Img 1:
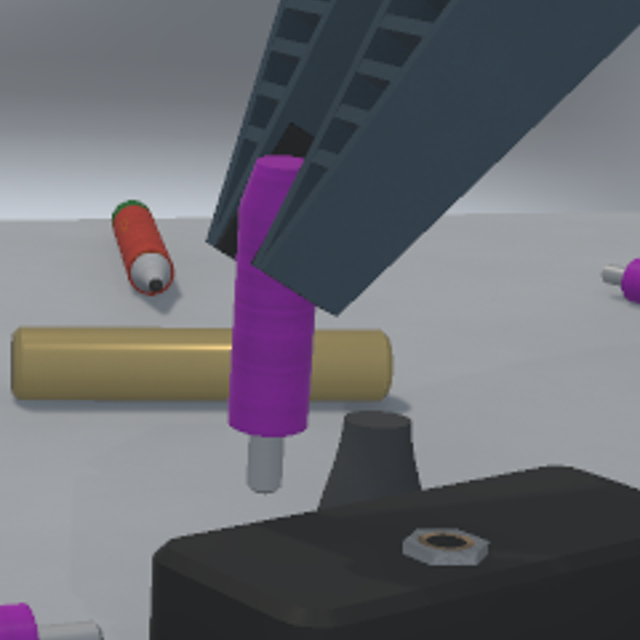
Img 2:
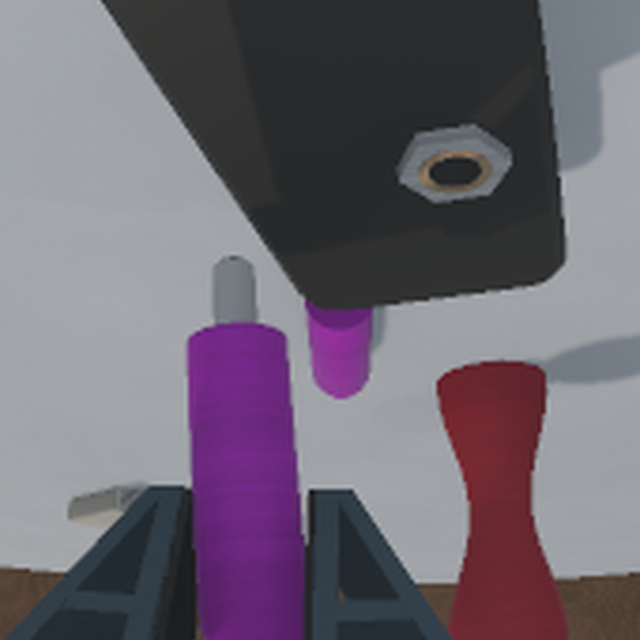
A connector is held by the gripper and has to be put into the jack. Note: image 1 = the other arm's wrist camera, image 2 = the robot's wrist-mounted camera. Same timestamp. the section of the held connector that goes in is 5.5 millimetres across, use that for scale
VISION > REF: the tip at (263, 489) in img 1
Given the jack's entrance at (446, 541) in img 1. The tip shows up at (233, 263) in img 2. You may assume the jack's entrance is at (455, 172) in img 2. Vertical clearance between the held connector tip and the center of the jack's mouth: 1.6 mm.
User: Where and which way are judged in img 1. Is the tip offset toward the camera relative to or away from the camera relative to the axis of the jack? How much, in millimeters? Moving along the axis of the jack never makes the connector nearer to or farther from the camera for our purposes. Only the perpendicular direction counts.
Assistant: Away, 16 mm
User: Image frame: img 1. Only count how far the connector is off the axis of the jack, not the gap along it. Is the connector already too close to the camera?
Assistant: No
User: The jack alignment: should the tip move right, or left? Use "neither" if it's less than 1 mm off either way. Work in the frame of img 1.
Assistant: Right
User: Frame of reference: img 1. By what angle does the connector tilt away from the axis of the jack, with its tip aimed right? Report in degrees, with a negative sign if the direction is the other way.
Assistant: -1
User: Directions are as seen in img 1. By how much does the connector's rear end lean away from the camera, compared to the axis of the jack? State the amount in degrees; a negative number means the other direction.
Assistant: -6
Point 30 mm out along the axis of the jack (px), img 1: (459, 343)
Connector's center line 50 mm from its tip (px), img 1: (282, 177)
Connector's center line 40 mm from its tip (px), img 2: (252, 578)
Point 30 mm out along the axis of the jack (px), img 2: (476, 429)
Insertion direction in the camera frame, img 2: [0.00, -0.85, 0.52]
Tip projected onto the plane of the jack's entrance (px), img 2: (233, 253)
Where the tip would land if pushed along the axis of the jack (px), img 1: (263, 498)
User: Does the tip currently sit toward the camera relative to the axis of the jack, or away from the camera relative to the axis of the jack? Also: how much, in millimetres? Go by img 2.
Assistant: Away, 18 mm
